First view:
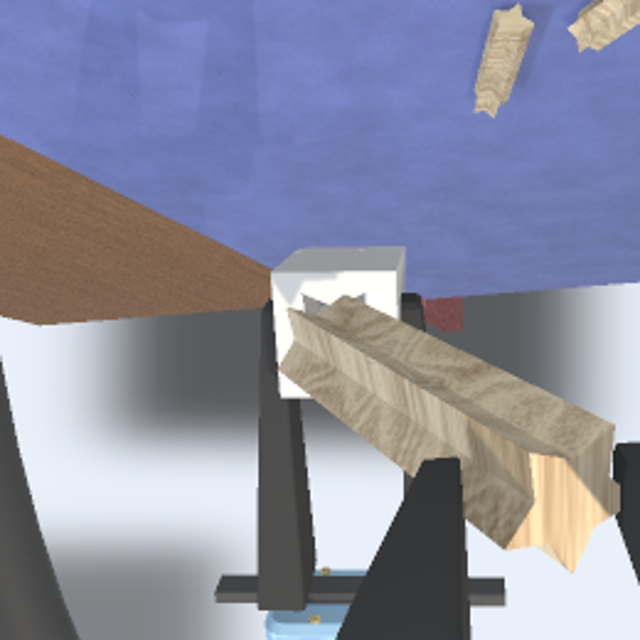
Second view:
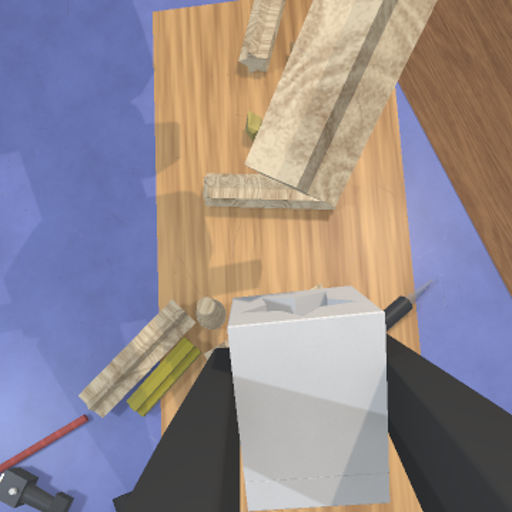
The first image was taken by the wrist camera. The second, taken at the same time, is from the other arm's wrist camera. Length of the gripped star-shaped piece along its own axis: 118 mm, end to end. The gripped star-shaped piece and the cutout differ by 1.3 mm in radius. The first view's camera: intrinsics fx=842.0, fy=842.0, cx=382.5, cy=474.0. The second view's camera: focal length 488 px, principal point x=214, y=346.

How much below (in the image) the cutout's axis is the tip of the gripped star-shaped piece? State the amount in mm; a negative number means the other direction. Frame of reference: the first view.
-6.7

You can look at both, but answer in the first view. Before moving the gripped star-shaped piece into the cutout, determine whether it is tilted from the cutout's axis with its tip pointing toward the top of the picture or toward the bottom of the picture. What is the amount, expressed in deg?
Up, 1°

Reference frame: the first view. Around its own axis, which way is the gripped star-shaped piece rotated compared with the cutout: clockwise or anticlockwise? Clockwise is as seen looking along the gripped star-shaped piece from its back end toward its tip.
Anticlockwise

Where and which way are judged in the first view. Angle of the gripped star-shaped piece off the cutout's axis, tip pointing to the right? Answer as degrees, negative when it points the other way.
-30

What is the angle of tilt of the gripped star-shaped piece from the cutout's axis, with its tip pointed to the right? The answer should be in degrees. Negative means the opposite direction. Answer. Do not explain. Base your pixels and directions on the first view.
-30
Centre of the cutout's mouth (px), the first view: x=336, y=336
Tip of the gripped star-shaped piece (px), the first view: x=321, y=342
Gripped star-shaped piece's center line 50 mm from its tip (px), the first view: x=399, y=391
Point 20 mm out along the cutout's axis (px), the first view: x=328, y=351
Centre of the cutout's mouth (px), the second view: x=297, y=303
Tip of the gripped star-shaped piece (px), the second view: x=287, y=185
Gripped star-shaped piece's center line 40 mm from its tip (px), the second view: x=352, y=43
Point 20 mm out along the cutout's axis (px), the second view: x=292, y=236
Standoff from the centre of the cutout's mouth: 34.6 mm
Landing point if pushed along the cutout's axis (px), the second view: x=296, y=299
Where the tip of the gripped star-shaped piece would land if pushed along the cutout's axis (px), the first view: x=336, y=316
